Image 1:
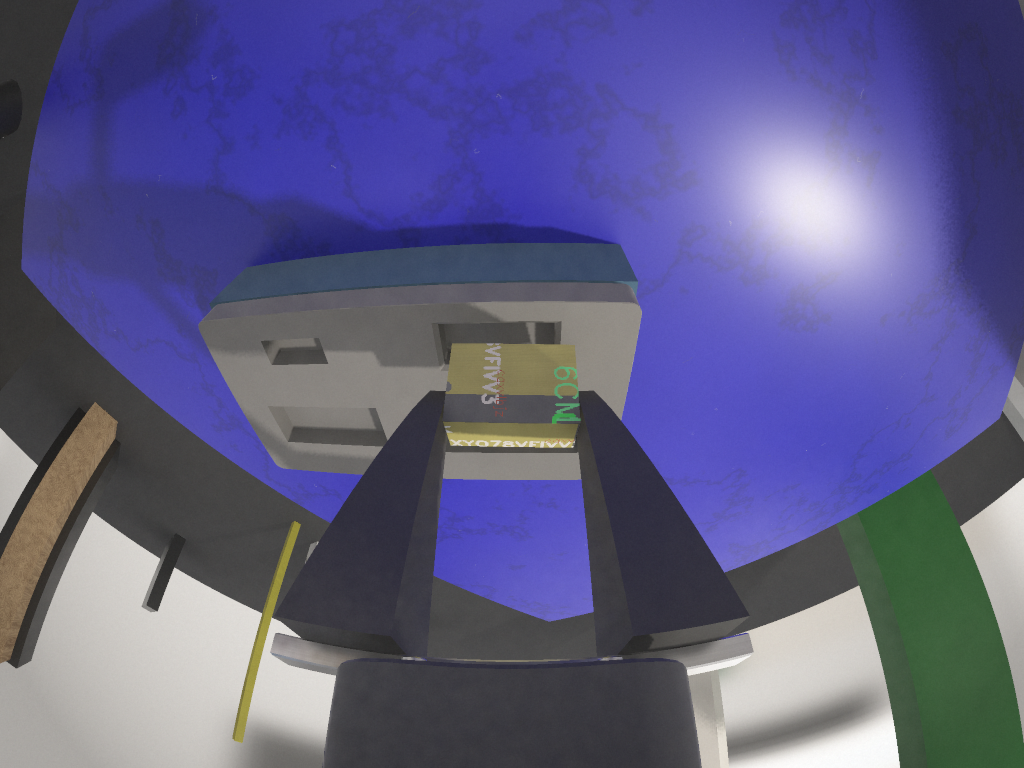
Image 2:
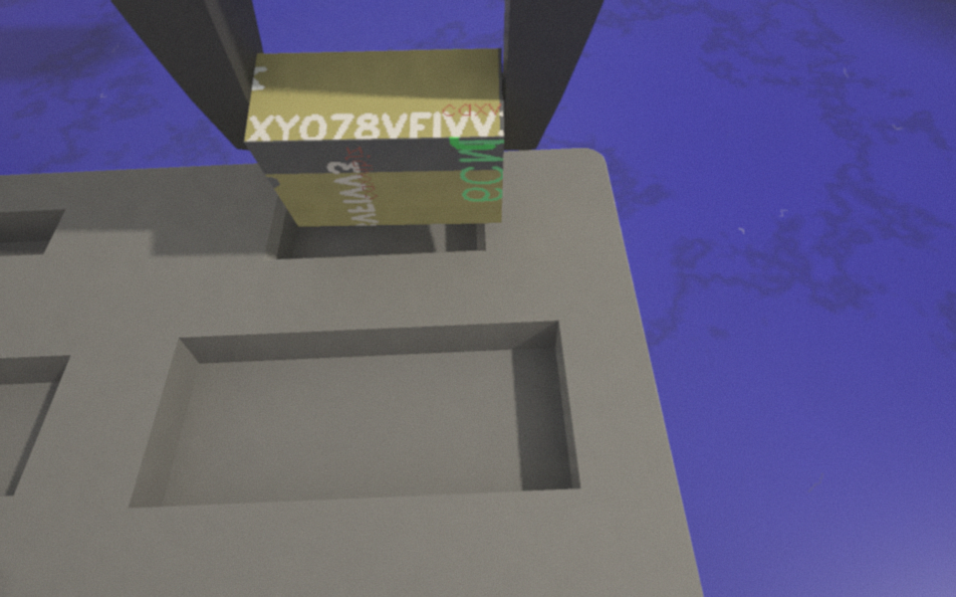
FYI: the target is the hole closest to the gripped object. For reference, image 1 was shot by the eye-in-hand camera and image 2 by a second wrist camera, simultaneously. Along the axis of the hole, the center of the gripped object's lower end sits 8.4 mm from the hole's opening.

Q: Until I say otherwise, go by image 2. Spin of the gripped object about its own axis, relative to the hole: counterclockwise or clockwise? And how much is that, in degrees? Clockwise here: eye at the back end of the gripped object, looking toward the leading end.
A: 2° clockwise

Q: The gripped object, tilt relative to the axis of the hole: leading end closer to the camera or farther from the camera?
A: Farther

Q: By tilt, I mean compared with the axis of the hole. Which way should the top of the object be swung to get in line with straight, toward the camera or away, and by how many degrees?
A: Away from the camera, 15°

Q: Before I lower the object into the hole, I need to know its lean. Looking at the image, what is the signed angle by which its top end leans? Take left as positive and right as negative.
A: 3°

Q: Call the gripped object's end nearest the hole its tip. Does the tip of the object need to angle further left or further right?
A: Further left
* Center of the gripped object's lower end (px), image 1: (513, 359)
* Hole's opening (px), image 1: (497, 347)
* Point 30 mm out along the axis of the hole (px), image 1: (492, 399)
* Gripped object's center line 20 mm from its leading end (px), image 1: (512, 404)
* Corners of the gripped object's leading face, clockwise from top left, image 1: (452, 343), (574, 344), (569, 373), (458, 372)
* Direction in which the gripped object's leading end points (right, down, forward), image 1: [0.02, -0.84, 0.54]
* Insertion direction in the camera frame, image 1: [0.03, -0.67, 0.75]
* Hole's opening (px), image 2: (377, 216)
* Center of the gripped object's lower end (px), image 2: (401, 187)
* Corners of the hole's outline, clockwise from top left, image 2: (286, 189), (474, 181), (477, 244), (273, 254)
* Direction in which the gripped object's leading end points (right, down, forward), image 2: [0.02, 0.34, 0.94]
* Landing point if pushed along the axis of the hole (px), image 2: (406, 213)
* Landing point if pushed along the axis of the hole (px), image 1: (514, 345)
